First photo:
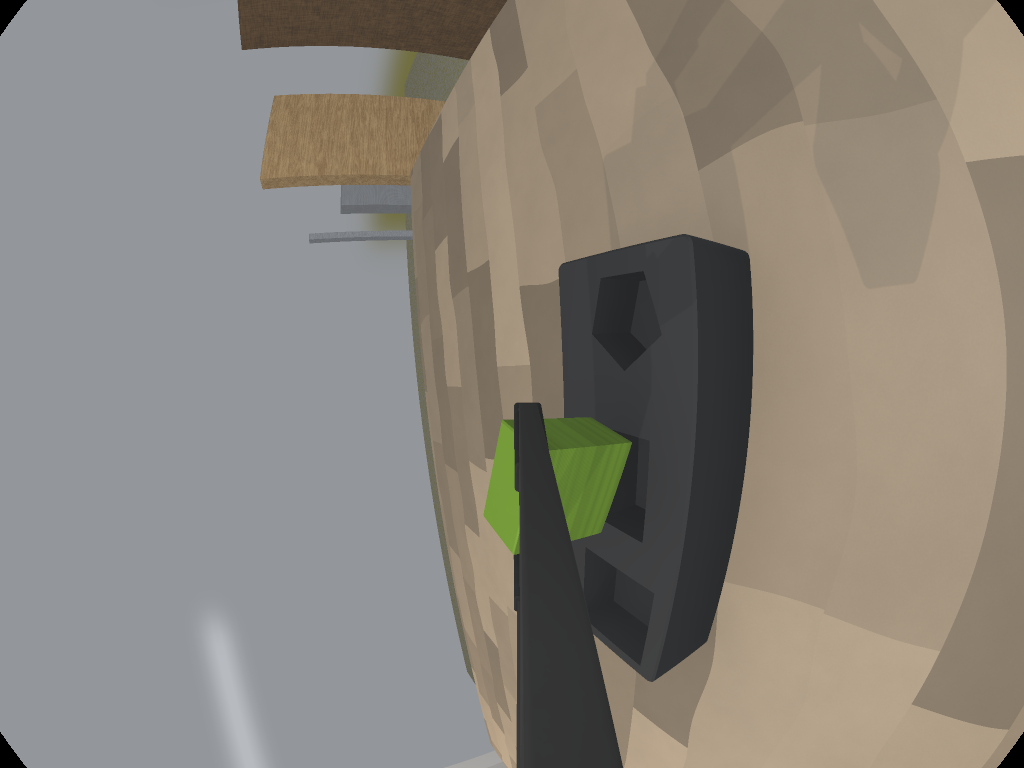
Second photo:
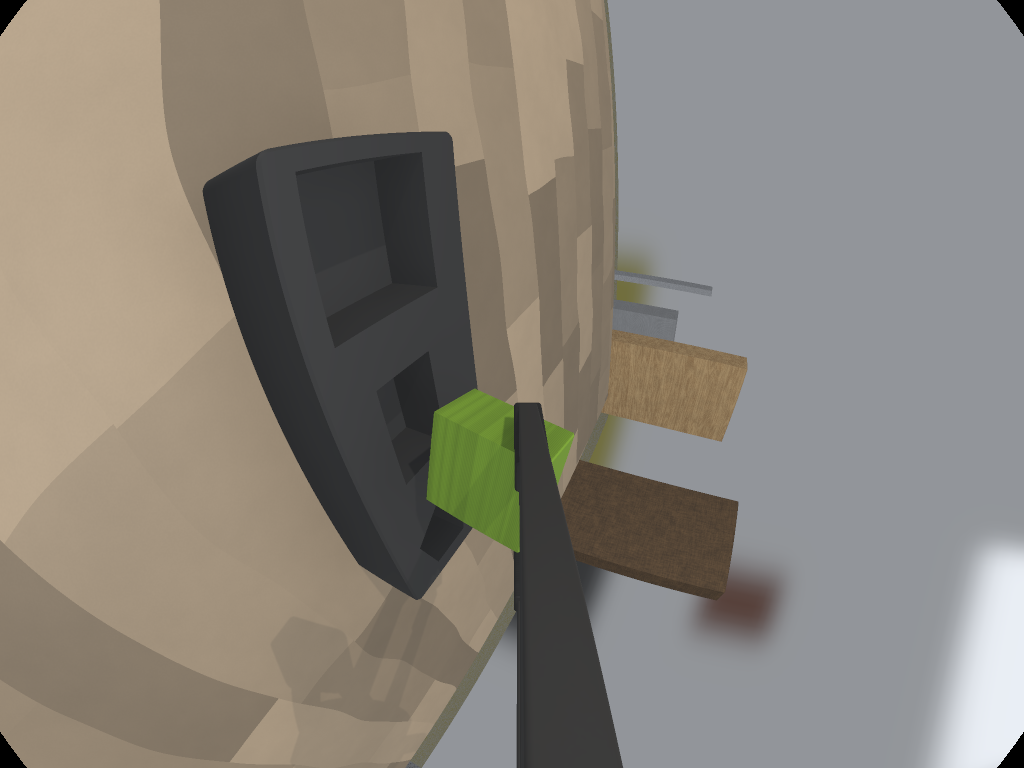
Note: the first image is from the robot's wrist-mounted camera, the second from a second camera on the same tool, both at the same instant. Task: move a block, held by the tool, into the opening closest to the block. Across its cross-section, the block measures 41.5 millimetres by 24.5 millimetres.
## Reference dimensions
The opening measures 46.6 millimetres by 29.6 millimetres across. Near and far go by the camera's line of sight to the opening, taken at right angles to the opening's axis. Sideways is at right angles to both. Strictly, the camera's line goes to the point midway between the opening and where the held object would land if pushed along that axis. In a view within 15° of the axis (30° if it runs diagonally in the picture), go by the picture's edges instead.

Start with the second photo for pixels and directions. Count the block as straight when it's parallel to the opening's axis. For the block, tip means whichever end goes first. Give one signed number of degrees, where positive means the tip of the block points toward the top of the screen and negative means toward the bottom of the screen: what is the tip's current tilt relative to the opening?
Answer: 8.3

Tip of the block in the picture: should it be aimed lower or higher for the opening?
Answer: lower

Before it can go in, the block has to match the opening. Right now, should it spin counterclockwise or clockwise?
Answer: counterclockwise

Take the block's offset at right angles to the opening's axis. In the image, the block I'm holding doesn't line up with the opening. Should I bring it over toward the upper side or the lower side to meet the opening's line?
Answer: upper

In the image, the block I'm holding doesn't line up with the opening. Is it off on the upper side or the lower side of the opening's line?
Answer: lower

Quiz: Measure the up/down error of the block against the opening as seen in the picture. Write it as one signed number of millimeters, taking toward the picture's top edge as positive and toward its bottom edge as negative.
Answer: -4.8 mm

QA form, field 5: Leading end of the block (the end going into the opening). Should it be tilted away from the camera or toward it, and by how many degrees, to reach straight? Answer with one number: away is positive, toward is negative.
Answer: 4.0°

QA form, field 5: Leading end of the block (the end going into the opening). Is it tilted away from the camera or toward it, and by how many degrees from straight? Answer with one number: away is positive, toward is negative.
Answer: -4.0°

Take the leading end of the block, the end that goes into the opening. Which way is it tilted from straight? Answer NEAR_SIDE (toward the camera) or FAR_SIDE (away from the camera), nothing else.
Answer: NEAR_SIDE

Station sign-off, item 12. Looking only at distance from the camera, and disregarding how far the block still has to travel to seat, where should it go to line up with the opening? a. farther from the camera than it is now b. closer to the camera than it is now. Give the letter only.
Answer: b

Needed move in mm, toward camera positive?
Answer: 6.3 mm
